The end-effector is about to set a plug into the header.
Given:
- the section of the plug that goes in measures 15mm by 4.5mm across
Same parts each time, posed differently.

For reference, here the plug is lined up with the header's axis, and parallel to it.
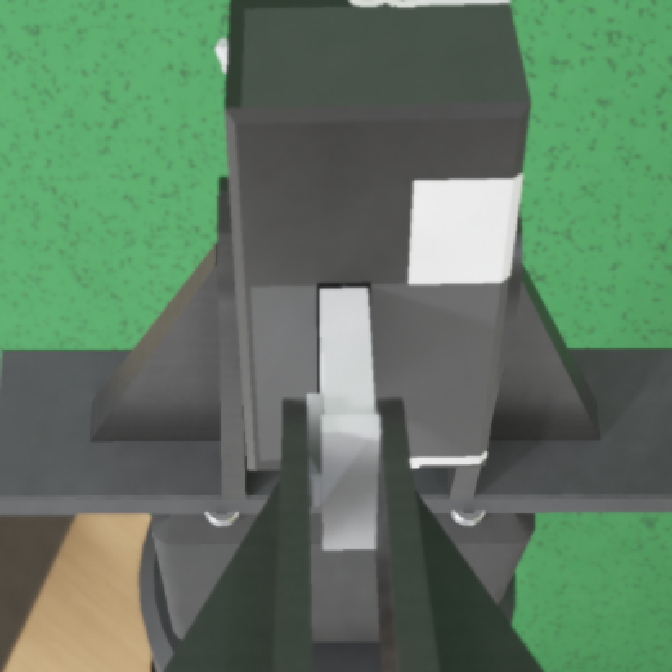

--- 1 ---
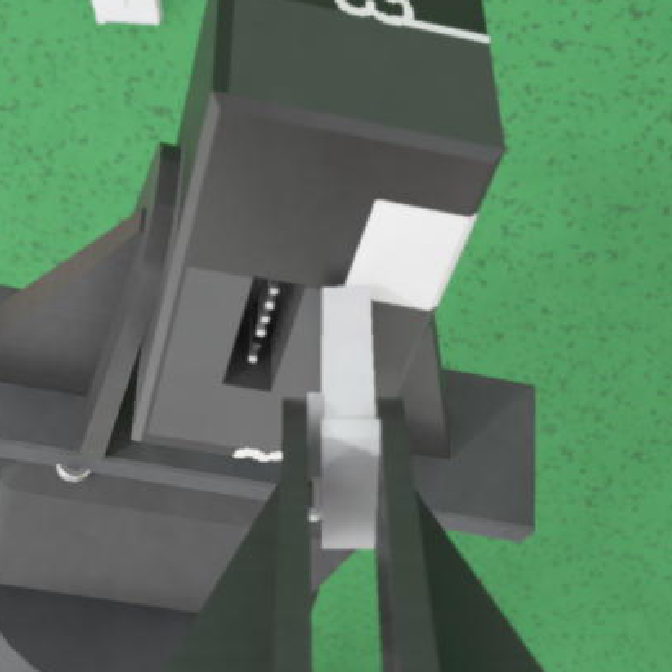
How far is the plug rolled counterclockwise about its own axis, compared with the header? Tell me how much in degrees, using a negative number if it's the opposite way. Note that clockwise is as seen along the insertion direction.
15

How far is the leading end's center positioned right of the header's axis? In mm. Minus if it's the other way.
8.3

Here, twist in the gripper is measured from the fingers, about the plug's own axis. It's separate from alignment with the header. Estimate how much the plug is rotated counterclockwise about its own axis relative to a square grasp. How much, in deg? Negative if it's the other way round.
0

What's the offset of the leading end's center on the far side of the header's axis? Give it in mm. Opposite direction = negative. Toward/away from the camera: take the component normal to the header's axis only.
-0.4

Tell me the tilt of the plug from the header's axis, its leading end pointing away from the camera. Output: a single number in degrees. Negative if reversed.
0

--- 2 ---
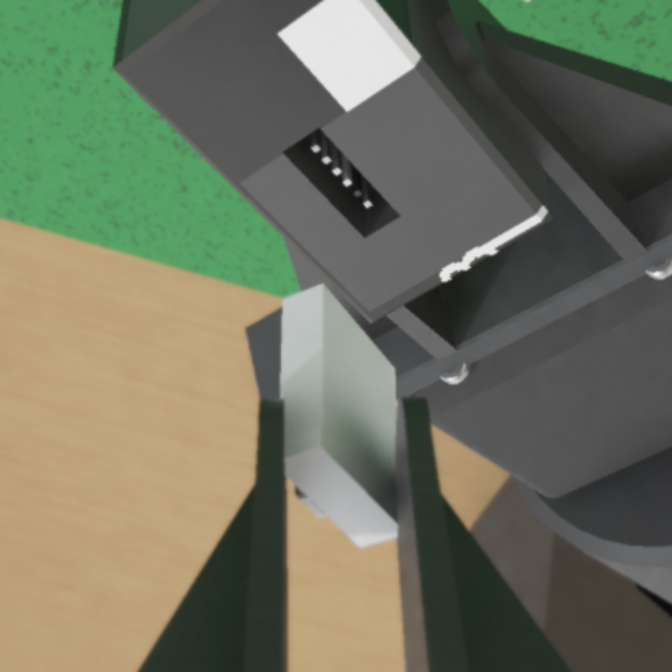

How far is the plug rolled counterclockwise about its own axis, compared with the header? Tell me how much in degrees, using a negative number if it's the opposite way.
-8

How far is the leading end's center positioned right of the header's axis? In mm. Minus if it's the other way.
-0.9

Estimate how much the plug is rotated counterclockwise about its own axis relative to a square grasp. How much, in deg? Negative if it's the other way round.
30

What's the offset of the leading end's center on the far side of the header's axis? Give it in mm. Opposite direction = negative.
-2.1

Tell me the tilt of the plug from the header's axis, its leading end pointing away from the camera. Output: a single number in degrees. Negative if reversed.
-7

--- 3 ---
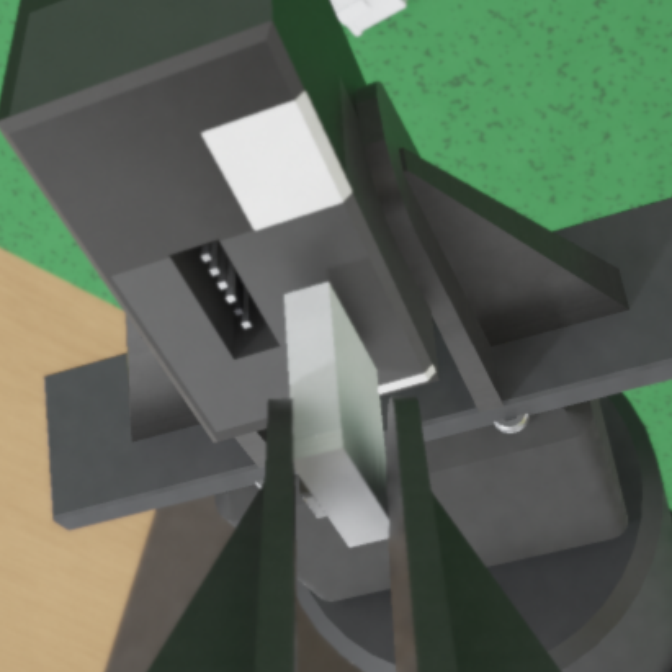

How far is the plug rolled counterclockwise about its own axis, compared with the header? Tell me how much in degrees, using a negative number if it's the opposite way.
-1

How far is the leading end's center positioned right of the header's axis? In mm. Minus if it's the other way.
10.5

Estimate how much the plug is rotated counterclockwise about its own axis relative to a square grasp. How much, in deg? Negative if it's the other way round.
20

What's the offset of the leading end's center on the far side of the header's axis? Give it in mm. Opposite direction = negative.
1.7

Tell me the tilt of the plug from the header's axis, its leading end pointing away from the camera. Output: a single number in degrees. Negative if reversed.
-6

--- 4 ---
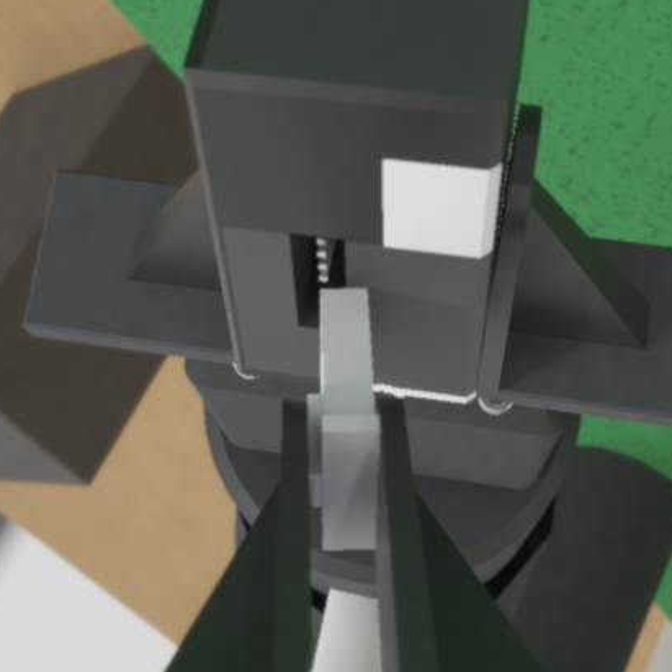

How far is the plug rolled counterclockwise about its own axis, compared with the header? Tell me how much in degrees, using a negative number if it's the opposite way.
-1

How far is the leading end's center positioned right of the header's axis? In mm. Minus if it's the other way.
3.5

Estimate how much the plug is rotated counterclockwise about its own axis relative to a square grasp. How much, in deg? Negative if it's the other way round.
0

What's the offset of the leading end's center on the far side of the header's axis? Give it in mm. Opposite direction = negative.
5.9

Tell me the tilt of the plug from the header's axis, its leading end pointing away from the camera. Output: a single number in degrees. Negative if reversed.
16
